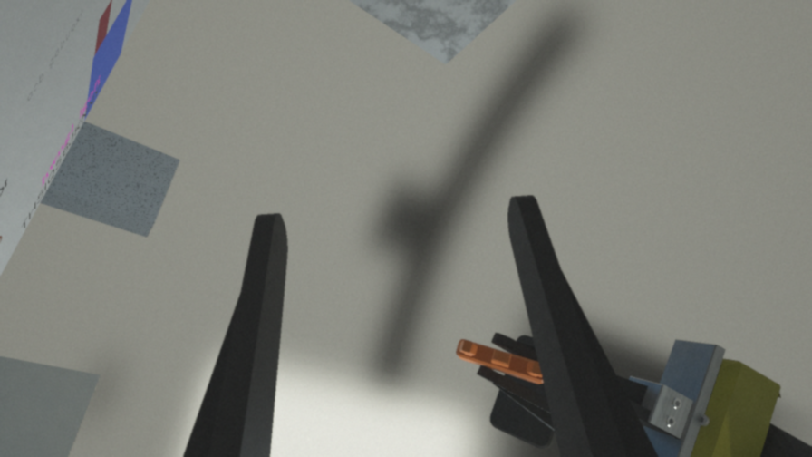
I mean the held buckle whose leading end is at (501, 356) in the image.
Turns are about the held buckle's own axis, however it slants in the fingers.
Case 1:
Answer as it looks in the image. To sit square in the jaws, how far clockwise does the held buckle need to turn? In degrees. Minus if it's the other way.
+9
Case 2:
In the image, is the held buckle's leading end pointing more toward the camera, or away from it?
toward
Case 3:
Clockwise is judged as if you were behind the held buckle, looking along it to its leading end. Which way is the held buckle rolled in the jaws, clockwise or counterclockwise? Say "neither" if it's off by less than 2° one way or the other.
clockwise
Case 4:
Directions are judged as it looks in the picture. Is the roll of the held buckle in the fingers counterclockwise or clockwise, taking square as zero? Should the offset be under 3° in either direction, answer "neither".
counterclockwise
